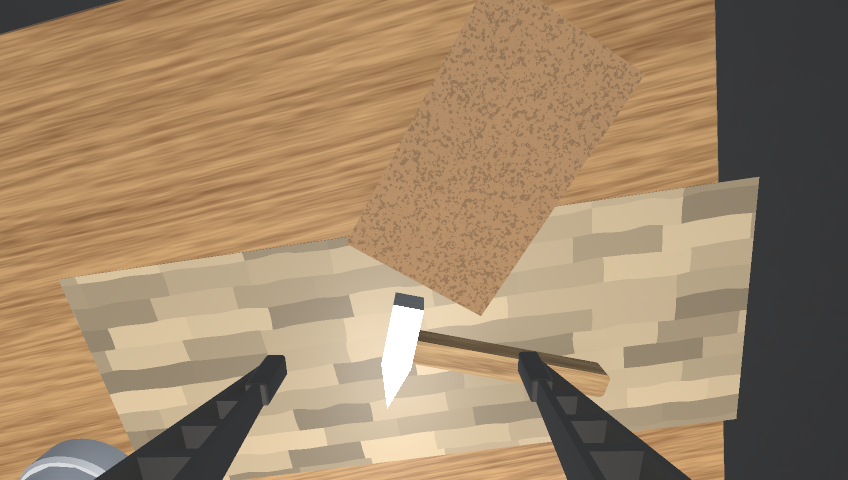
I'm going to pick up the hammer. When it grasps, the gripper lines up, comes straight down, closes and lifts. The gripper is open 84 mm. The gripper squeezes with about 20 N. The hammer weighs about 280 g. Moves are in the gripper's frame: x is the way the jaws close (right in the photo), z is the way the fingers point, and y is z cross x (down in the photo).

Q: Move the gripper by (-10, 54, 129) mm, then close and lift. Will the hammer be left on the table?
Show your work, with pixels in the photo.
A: Open fingertips: (345, 325) and (456, 323)
Their height above the table: 5 mm
Way in: clear.
The fingers overlap it by 17 mm from their tips.
Width at the pads: 23 mm
Once gripped, the pads press on it about 10° from head-on.
Weight: about 280 g
Center of mass: (412, 344), 15 mm horizontally from the middle of where it's gripped
The pads can hold that.
Answer: No.
